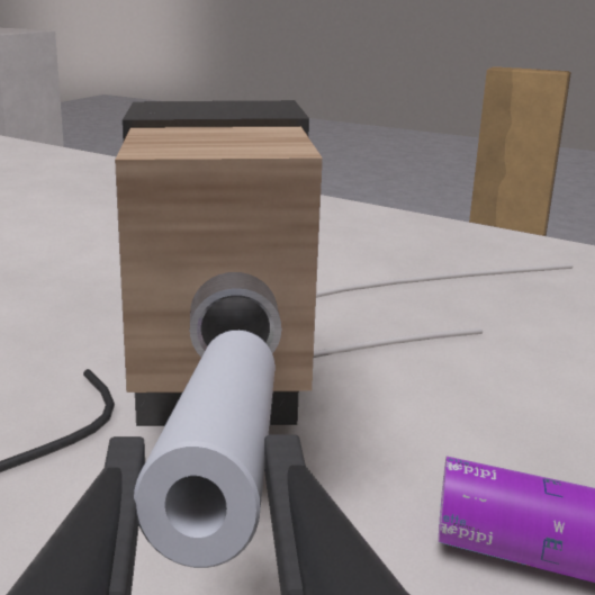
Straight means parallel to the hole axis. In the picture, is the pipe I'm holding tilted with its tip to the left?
No
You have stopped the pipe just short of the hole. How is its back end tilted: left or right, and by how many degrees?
Left, 6°
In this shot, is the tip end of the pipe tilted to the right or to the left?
It's tilted to the right.
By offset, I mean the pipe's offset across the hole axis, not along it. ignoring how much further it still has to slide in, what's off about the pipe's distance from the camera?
it's too far
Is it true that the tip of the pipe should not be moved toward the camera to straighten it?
No
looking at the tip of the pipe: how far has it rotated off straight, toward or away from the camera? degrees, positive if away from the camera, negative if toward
+17°
